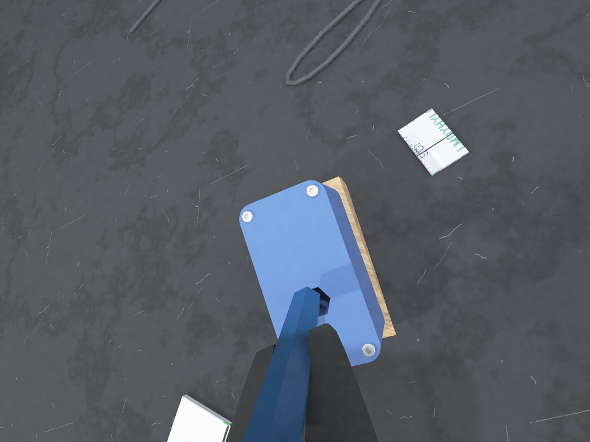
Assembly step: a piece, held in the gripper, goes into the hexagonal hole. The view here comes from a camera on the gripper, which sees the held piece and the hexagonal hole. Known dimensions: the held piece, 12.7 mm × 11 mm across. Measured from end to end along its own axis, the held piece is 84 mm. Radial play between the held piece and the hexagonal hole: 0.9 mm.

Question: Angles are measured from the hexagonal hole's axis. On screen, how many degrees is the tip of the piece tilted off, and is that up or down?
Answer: 8°, up
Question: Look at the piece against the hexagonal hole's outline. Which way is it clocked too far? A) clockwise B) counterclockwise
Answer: B
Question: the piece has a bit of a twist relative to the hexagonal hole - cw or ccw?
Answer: ccw
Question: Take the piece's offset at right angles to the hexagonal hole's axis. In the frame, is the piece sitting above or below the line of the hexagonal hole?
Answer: Above
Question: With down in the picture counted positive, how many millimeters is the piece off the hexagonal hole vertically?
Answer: -3 mm
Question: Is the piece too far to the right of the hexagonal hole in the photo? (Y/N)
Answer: N
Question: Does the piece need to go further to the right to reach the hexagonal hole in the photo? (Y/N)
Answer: Y
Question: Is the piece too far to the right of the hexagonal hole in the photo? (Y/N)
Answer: N
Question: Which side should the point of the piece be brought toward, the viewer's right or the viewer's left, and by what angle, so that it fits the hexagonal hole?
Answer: The viewer's right, 10°
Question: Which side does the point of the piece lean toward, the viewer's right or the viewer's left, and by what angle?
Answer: The viewer's left, 10°
